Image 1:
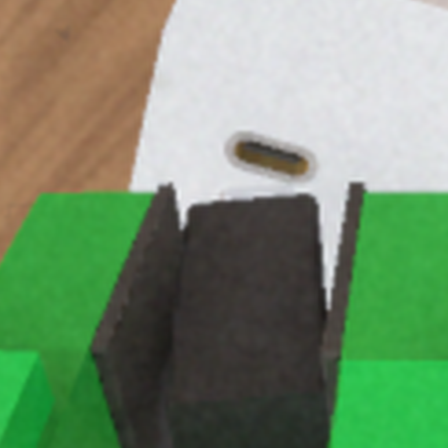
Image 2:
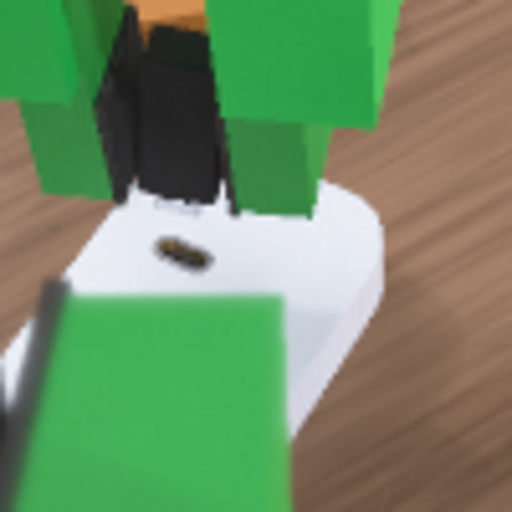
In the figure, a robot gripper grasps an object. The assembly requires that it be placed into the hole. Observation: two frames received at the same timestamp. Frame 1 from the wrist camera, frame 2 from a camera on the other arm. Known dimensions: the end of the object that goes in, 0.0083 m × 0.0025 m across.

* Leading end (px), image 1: (256, 194)
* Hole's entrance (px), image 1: (271, 158)
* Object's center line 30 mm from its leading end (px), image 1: (253, 379)
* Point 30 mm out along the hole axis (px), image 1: (227, 328)
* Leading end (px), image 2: (178, 208)
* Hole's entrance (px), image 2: (182, 254)
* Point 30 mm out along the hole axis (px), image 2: (162, 137)
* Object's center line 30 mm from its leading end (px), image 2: (187, 81)
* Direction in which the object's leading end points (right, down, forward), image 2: [-0.13, 0.58, 0.81]
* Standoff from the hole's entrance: 10.2 mm
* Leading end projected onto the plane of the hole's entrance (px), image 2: (185, 246)
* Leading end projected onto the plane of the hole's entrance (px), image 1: (269, 145)

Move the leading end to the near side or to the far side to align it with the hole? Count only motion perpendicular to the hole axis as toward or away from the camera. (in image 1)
Far side

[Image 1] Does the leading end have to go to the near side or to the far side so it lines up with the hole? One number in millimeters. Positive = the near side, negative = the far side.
-1.6

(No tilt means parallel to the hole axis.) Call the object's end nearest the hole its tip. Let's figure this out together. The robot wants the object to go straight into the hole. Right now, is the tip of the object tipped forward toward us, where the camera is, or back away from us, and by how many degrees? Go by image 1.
Back away from us, 5 degrees.

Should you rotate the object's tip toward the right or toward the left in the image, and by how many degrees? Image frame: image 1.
Toward the right, 7°

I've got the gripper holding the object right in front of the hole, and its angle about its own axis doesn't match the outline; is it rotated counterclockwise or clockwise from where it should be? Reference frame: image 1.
It's rotated 20° counterclockwise from where it should be.
